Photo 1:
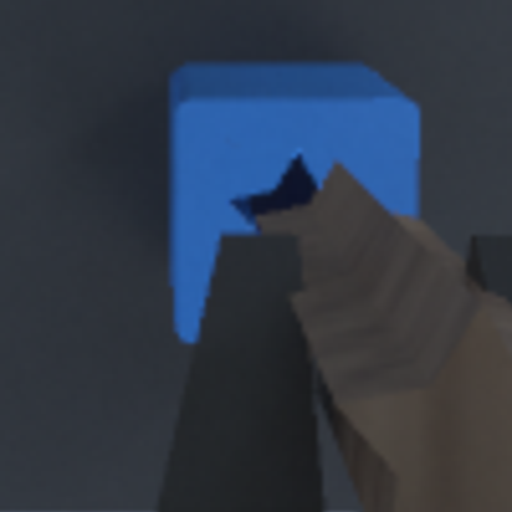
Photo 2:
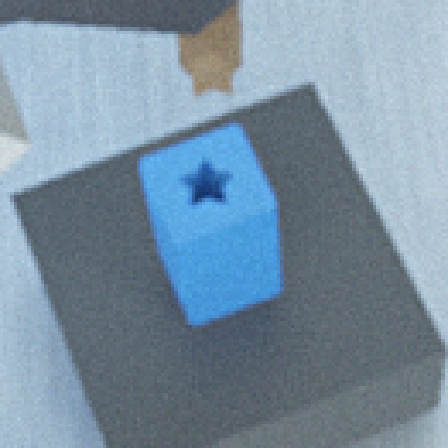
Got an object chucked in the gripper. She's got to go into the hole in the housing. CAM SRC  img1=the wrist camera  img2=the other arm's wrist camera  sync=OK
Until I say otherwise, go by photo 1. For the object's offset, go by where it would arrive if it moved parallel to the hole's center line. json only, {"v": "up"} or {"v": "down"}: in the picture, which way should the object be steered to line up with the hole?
{"v": "down"}
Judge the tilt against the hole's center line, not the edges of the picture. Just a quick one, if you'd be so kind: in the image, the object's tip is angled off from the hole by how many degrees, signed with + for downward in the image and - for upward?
+2°
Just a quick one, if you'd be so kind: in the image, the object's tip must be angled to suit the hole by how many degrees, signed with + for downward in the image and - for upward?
-2°
